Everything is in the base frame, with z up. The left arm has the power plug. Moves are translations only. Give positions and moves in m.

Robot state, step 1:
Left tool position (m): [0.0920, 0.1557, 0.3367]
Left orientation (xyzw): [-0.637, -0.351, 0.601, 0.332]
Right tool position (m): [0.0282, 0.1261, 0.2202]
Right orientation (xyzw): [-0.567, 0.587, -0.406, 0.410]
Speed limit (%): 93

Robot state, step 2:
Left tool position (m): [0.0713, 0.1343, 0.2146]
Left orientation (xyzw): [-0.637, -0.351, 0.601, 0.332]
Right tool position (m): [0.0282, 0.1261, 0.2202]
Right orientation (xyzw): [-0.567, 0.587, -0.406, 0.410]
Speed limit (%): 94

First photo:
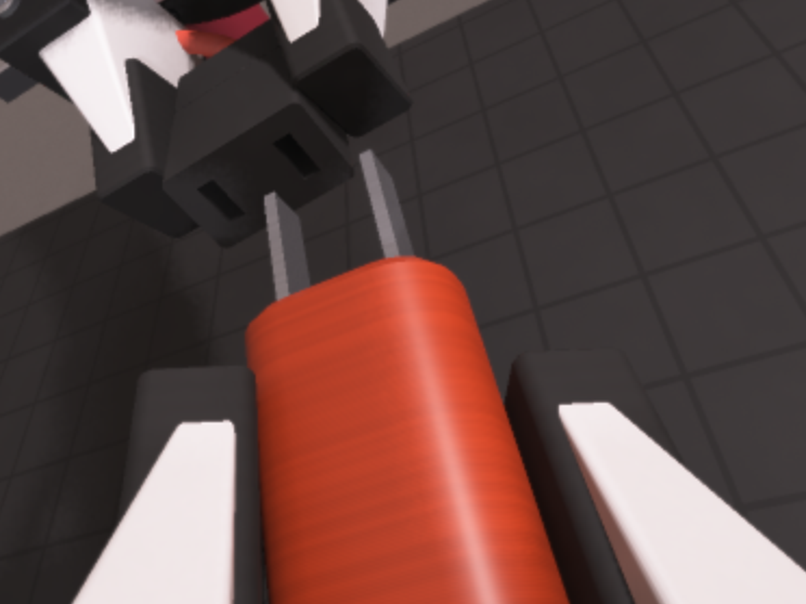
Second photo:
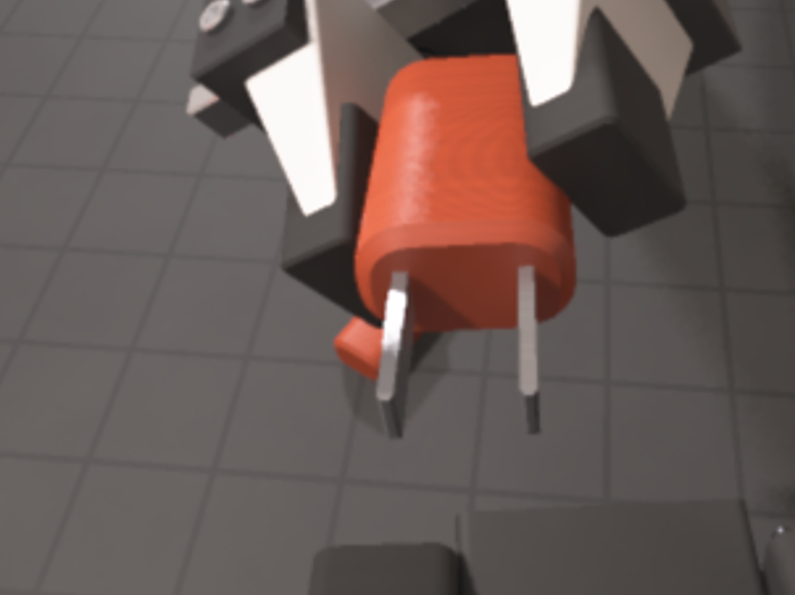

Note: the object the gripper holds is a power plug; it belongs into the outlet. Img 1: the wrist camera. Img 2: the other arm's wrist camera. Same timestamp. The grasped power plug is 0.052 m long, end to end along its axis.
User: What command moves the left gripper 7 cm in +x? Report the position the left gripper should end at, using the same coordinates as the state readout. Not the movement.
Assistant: [0.1413, 0.1343, 0.2146]
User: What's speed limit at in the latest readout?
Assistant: 94%
